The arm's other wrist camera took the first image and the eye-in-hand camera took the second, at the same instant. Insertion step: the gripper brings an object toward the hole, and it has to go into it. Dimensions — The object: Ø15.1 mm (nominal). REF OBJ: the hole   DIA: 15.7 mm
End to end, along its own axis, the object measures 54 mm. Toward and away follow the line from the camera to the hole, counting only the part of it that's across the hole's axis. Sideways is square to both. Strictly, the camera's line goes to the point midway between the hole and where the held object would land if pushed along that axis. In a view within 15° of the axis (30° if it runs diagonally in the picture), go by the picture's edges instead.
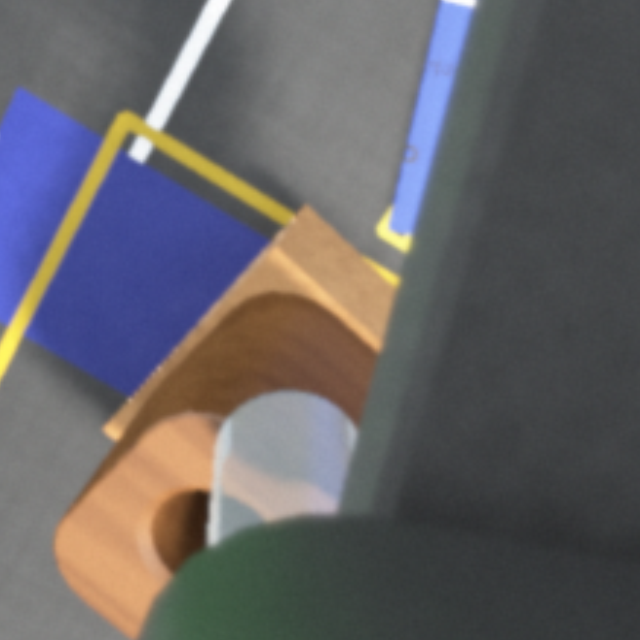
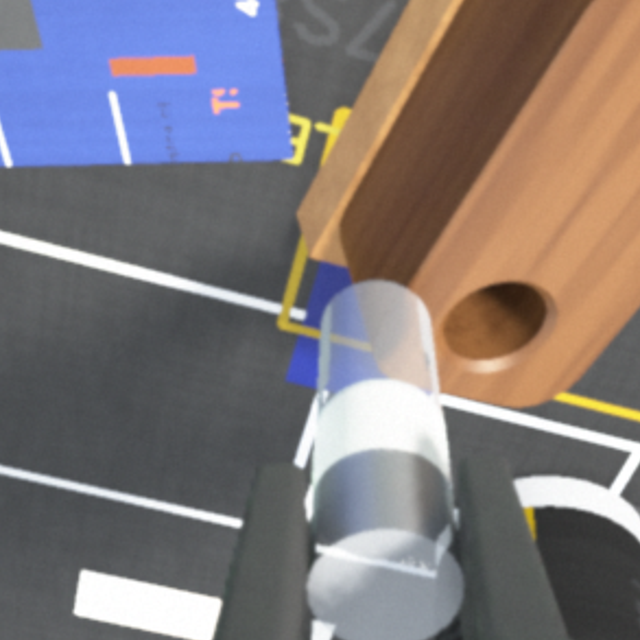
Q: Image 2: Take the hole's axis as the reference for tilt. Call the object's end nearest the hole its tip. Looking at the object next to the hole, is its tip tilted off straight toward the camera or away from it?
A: Its tip is tilted off away from the camera.

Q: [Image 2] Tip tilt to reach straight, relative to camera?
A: 18° toward the camera.

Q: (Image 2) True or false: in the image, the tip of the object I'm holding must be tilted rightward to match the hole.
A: False

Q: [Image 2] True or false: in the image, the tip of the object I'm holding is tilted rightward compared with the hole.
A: True

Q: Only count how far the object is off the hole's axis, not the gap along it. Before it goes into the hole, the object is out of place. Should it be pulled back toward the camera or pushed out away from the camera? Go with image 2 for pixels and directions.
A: Pushed out

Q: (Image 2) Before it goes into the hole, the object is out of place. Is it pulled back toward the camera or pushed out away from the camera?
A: Pulled back
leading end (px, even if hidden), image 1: (288, 453)
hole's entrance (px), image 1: (211, 552)
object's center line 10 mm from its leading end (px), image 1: (289, 501)
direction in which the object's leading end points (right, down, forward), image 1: [-0.03, -0.54, 0.84]
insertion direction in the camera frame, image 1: [0.28, -0.61, 0.74]
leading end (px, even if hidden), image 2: (375, 326)
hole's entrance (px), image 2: (497, 328)
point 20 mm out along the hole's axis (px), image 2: (538, 429)
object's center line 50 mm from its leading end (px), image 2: (384, 564)
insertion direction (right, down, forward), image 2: [-0.21, -0.73, 0.65]
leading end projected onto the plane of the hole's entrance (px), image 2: (372, 315)
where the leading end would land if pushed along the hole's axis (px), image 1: (294, 441)

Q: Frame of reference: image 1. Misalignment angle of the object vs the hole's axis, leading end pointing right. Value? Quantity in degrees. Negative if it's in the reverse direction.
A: -13

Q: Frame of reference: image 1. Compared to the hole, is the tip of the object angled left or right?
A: Left.

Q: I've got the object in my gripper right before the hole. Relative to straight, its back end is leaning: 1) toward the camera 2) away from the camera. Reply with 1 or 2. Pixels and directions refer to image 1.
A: 1
